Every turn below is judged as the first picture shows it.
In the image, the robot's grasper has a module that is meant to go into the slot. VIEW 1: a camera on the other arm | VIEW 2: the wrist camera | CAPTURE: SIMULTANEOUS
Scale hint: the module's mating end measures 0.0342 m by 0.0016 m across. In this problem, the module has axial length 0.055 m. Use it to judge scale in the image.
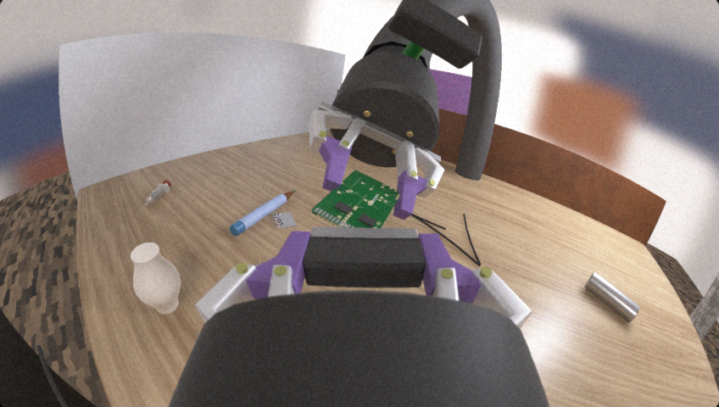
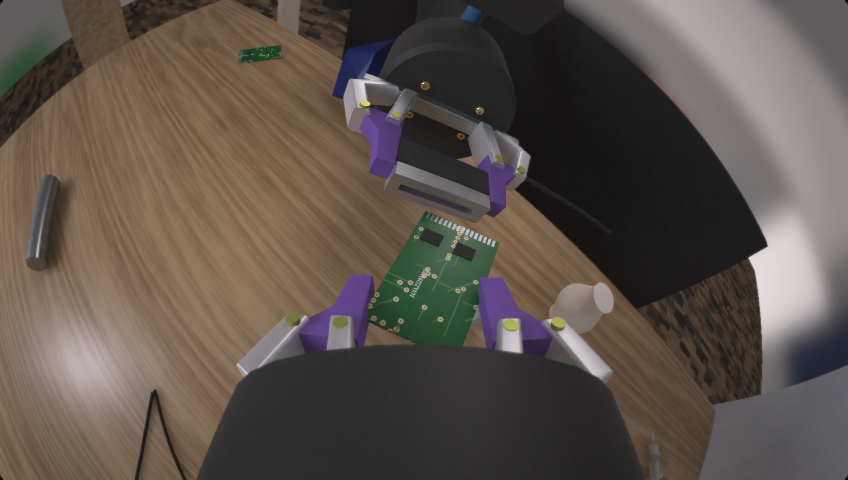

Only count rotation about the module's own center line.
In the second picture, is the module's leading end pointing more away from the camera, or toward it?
away
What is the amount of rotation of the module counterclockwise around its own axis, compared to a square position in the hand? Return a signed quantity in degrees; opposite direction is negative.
9
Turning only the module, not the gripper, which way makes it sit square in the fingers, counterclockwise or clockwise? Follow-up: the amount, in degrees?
clockwise, 9 deg
